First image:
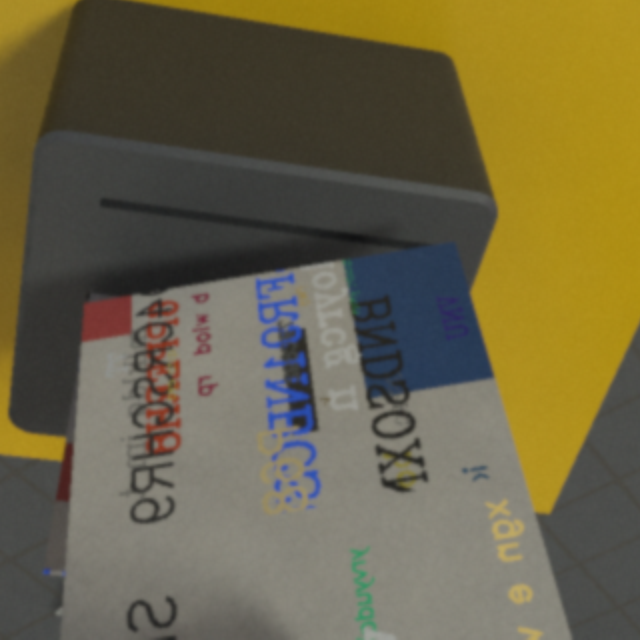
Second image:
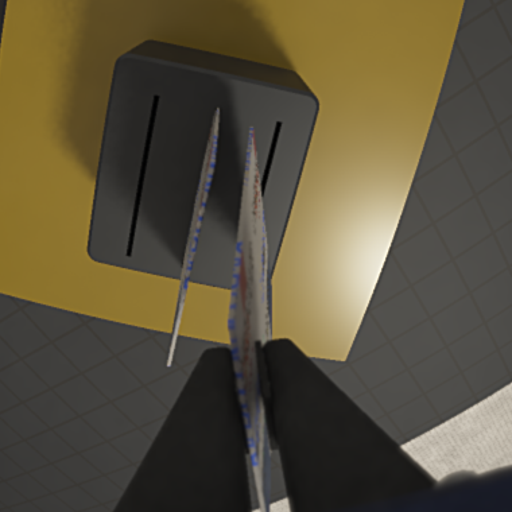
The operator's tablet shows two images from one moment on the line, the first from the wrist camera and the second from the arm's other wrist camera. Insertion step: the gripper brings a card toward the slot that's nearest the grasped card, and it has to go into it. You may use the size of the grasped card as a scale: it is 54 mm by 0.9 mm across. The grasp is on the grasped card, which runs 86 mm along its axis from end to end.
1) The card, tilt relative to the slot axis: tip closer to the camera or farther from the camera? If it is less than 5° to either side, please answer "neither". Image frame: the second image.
neither
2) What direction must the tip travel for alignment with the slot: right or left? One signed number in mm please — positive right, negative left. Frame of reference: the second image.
-1
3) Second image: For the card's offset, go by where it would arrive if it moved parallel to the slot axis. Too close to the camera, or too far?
Too close.
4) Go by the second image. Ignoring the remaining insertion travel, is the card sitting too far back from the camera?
No.
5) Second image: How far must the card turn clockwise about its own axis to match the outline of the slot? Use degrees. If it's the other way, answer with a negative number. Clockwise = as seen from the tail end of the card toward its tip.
20
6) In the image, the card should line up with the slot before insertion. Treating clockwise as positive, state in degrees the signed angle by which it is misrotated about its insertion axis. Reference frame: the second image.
-20°
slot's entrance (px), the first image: (280, 227)
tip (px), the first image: (270, 273)
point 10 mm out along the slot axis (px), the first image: (282, 268)
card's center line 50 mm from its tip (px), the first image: (302, 580)
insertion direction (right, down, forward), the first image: [-0.04, -0.55, 0.83]
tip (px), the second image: (262, 214)
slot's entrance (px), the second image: (258, 204)
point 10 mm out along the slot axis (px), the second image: (259, 217)
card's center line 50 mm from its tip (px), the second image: (258, 319)
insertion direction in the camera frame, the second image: [0.00, -0.29, 0.96]
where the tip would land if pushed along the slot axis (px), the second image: (260, 199)
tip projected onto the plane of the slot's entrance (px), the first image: (268, 224)
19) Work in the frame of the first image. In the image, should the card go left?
No
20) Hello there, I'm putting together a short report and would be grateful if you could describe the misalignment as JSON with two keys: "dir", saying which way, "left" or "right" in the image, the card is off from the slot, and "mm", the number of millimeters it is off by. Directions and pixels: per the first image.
{"dir": "left", "mm": 2}
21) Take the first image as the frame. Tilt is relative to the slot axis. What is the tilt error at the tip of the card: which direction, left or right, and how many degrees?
Left, 3°
